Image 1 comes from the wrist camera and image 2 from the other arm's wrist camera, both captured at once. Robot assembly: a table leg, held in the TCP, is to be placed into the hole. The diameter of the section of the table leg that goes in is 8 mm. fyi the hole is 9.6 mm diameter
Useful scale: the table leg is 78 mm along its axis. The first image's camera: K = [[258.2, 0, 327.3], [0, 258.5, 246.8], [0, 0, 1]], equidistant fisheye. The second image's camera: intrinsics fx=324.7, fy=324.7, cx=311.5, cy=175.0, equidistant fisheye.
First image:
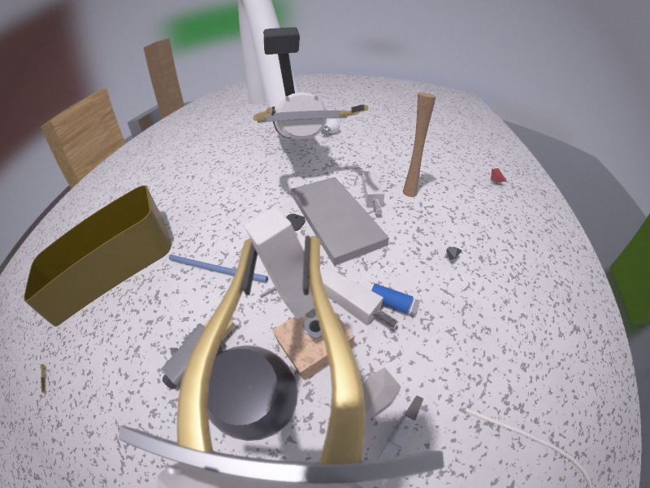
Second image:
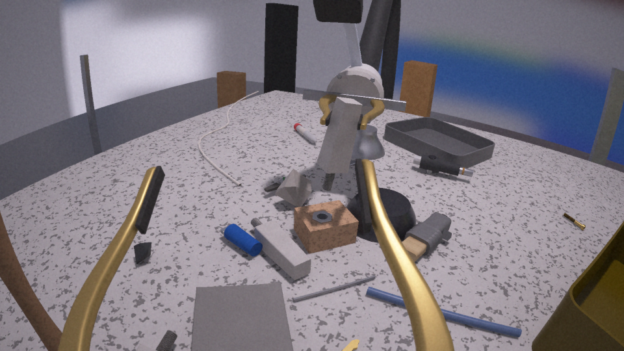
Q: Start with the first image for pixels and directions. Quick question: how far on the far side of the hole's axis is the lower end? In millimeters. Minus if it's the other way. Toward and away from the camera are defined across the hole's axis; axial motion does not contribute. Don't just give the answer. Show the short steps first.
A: The first image: lower end at (310, 313), hole at (315, 325)
The second image: lower end at (326, 189), hole at (322, 216)
Let g be the gap along the axis, d the offset away from the first image's camera, and s the offset to the right in the first image
s ≈ -1.8 mm
In the first image it looks 8.4 mm out along the axis: 0.43 g + 0.9 d + 0.01 s = 8.4
In the second image it looks 23.2 mm out along the axis: 0.83 g - 0.55 d - 0.01 s = 23.2
Solving: g = 25.9 mm, d = -3.0 mm
Final answer: -3.0
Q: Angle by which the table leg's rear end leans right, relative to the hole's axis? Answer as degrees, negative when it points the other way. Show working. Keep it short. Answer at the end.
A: Lower end at (310, 313)
50 mm back along its center line: (286, 266)
If it were straight, that would be at (302, 263)
The difference has a component of 16.3 px left
At about 2.1 px/mm, that's 16.3 / 2.1 = 7.8 mm
Its rear end leans asin(7.8 / 50) = 9° that way, so its lower end points right
Final answer: -9
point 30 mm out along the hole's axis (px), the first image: (312, 305)
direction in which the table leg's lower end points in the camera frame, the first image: [0.18, 0.65, 0.74]
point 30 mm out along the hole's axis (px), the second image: (324, 186)
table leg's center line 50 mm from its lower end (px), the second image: (340, 134)
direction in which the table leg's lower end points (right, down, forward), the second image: [-0.20, 0.87, 0.45]
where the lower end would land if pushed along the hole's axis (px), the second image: (324, 214)
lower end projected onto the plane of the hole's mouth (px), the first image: (313, 329)
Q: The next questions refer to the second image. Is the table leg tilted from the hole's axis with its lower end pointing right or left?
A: left
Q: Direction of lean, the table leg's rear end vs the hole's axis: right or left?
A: right
